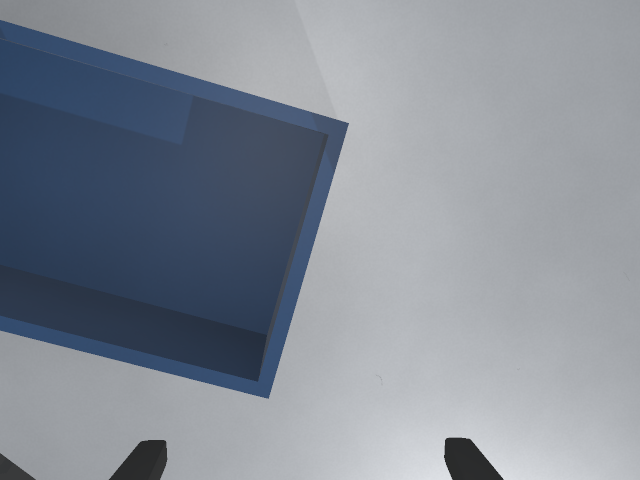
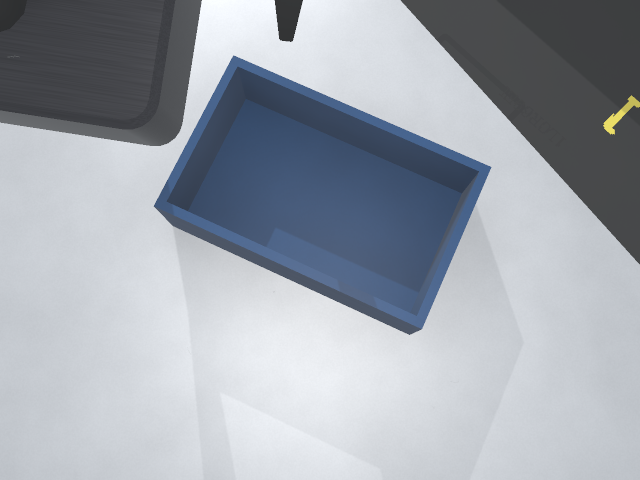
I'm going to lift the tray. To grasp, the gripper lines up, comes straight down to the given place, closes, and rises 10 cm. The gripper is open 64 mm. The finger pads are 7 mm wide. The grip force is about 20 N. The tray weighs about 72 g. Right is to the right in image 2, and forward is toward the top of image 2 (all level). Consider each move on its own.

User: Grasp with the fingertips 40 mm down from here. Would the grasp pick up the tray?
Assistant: No

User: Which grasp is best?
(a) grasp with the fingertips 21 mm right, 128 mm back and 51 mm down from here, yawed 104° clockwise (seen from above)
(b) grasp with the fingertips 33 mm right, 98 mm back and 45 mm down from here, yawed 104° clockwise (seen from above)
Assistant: (b)

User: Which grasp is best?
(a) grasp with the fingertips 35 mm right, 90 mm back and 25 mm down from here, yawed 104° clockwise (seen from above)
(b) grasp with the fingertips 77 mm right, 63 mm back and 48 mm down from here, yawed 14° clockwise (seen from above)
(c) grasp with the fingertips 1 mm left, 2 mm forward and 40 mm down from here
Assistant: (a)

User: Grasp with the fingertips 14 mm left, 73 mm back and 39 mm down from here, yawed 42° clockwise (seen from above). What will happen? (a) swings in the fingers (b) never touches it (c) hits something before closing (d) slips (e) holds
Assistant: d

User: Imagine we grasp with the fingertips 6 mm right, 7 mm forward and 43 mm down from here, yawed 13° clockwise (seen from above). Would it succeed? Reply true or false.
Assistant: false

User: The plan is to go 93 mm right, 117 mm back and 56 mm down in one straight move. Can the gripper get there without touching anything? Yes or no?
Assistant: No

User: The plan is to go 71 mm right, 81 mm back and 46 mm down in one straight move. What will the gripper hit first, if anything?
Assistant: The tray

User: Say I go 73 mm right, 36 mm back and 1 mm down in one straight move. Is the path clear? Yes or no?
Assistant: Yes
